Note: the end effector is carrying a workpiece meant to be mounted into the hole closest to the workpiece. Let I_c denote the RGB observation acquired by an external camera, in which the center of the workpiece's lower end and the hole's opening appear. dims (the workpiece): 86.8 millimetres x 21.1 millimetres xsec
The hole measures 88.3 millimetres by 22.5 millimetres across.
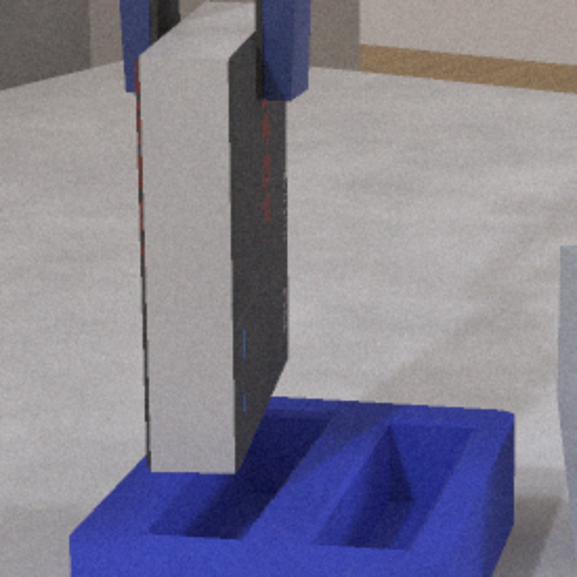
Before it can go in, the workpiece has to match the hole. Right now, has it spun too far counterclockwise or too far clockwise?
counterclockwise
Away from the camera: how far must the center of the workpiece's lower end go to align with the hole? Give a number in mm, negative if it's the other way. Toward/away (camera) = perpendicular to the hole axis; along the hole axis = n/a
-9.9
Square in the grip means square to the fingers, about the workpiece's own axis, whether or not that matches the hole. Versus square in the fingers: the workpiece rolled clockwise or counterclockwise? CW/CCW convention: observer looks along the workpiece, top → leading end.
Counterclockwise
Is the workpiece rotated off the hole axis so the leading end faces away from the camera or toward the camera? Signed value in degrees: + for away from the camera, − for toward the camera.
0.0
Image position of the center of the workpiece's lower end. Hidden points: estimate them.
(223, 411)
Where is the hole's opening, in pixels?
(243, 468)
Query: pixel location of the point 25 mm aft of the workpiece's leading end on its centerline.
(221, 316)
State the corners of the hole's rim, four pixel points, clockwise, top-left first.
(247, 409), (330, 414), (238, 537), (141, 531)
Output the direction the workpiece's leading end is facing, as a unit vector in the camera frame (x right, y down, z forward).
[-0.04, 0.96, 0.26]
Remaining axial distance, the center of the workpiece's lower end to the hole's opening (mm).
11.5 mm
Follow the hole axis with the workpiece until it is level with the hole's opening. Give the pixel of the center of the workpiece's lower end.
(224, 455)
